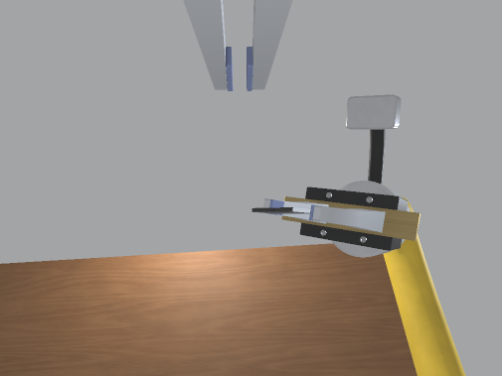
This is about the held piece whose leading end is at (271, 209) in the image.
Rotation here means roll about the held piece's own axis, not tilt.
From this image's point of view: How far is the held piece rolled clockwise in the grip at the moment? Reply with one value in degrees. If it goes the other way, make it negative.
-8
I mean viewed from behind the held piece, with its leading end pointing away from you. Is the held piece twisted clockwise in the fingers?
Yes
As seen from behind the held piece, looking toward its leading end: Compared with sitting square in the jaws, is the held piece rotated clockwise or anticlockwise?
Clockwise
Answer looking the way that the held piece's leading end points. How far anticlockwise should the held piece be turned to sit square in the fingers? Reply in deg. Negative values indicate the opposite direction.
8
